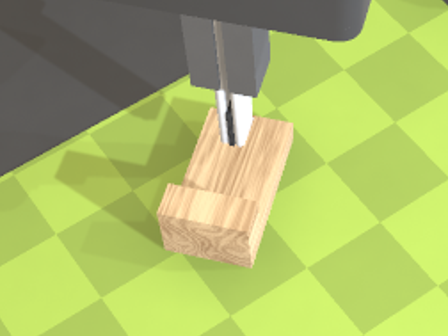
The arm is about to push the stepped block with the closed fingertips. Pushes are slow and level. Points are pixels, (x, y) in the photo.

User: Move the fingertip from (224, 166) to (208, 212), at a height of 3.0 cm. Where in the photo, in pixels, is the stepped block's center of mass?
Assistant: (225, 193)

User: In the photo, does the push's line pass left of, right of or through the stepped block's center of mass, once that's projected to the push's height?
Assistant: Through it

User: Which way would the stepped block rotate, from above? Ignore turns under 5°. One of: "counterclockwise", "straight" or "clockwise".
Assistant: straight
